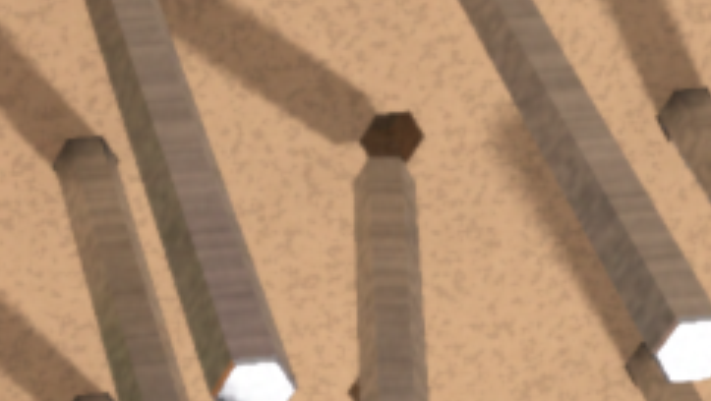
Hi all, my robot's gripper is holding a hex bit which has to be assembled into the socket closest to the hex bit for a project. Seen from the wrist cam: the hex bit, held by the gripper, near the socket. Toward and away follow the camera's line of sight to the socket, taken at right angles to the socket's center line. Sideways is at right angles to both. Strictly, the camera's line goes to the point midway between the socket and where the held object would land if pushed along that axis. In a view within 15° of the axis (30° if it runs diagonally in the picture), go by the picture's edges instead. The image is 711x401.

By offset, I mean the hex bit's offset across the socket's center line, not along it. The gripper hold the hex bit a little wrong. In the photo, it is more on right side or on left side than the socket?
Left side
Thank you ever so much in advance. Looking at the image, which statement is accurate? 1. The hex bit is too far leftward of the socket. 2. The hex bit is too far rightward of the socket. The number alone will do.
1
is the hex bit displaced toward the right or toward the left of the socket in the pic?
toward the left
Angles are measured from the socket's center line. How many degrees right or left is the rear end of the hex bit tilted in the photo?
11° left.
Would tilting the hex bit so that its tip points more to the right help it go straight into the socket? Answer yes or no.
no
